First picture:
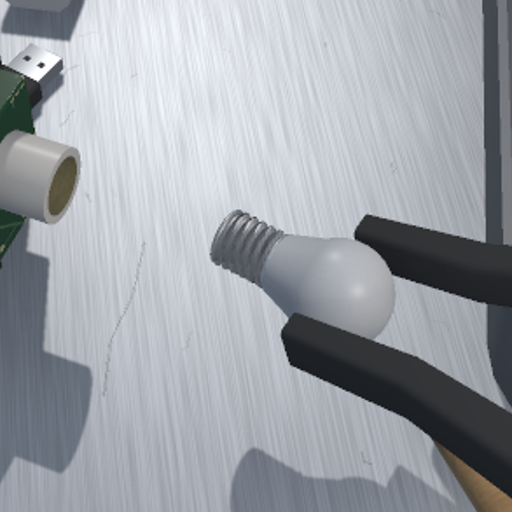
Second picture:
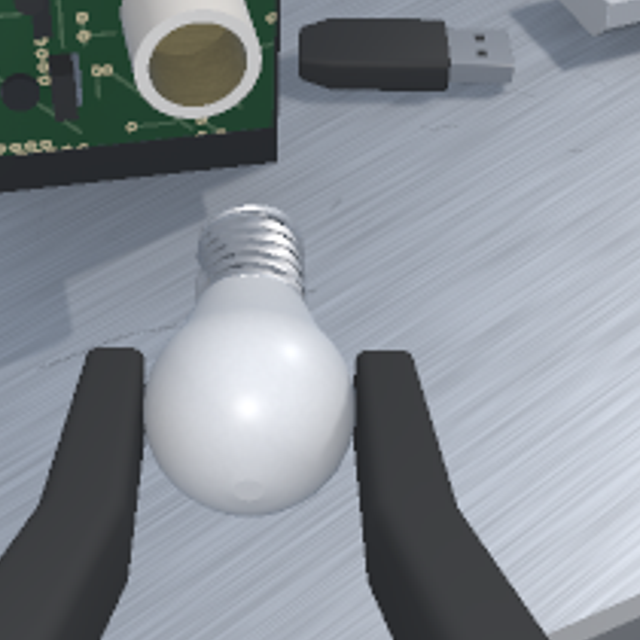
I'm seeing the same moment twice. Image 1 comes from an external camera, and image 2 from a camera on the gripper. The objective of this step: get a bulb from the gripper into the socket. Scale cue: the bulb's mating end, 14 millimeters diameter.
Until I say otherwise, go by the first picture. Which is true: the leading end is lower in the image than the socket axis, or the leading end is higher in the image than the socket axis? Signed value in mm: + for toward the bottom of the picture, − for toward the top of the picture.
0

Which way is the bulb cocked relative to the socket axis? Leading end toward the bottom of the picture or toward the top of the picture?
up

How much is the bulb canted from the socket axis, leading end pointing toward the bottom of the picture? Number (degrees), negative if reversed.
-9.1

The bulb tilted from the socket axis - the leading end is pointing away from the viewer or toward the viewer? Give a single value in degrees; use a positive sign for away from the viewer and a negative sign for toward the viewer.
6.4

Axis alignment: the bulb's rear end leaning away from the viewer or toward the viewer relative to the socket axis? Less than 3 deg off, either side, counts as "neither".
toward
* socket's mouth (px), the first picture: (62, 186)
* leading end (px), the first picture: (225, 235)
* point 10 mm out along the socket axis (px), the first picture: (100, 198)
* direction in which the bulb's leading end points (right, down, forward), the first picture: [-0.82, -0.40, 0.40]
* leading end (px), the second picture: (251, 242)
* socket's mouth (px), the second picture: (198, 65)
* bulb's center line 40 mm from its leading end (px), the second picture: (248, 479)
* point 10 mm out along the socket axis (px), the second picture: (209, 104)
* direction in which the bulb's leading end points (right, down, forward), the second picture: [0.00, -0.70, 0.72]
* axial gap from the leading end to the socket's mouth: 42 mm
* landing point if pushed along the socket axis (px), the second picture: (198, 61)
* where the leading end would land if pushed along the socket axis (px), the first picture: (62, 183)

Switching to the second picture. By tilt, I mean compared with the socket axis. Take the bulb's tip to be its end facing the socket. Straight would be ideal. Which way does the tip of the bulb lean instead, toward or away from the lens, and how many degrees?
Away from the lens, 2.5°

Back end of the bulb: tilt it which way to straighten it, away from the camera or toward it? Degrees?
Away from the camera, 2.5°

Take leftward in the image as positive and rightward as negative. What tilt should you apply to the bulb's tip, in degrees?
10.8°

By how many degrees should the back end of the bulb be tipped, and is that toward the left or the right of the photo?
10.8°, toward the right.
